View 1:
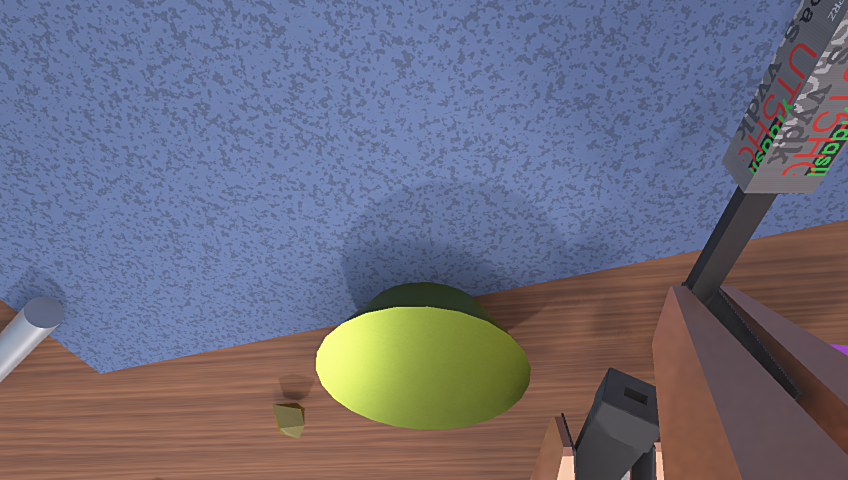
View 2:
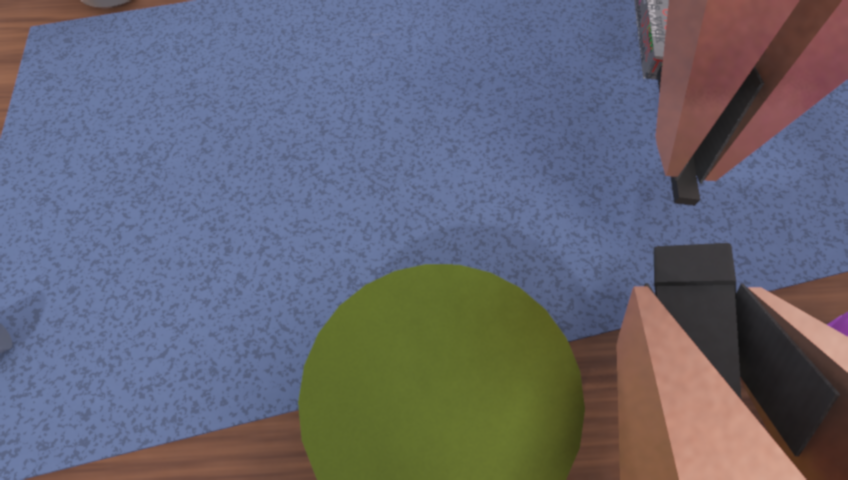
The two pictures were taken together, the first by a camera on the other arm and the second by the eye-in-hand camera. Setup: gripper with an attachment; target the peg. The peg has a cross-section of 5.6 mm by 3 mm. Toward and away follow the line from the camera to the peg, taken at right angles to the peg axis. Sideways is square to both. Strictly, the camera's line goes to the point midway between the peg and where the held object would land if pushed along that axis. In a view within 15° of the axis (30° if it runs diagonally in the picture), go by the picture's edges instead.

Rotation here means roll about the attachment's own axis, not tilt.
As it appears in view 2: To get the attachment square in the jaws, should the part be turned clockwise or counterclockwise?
Clockwise
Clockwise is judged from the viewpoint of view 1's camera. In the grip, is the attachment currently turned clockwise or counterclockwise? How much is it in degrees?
Clockwise, 24°
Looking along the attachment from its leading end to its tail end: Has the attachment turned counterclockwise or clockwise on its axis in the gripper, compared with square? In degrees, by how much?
Clockwise, 24°
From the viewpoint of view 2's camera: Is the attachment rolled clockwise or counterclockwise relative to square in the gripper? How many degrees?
Counterclockwise, 24°
